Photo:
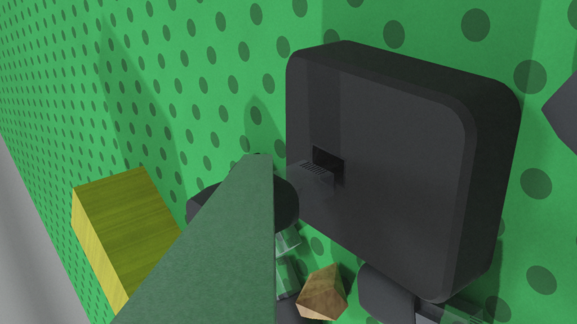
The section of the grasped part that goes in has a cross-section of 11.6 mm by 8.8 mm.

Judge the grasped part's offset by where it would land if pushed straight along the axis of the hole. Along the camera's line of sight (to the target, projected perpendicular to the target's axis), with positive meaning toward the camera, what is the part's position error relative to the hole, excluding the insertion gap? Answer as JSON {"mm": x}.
{"mm": -2.5}

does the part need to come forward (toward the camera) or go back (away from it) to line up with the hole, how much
forward, 2.5 mm

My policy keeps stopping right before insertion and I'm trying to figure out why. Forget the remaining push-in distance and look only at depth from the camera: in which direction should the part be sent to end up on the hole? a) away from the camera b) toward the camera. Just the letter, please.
b

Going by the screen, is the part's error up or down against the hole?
The error is down on the screen.
